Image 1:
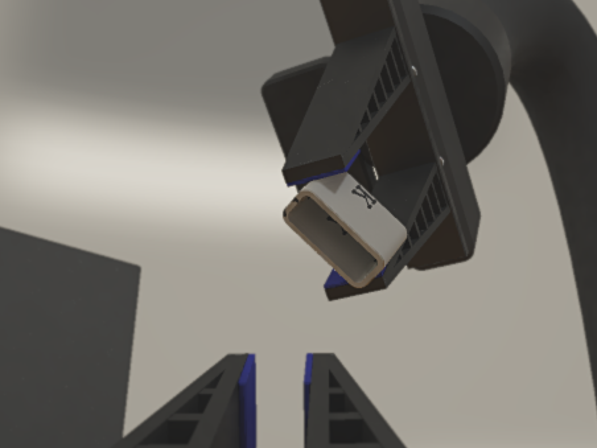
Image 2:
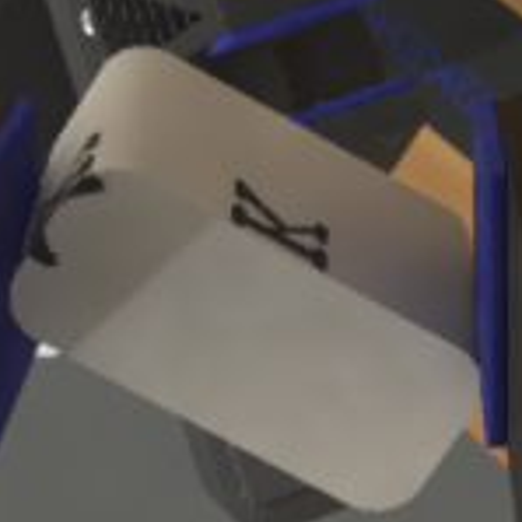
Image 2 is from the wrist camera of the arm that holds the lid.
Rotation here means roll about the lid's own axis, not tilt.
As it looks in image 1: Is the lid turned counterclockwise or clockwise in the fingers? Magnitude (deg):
32 deg counterclockwise

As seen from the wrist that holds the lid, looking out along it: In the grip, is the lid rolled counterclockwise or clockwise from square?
clockwise

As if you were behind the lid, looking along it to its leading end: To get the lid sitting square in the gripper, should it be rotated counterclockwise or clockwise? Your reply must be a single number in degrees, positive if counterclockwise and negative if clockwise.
32

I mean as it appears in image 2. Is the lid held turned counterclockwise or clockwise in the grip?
clockwise
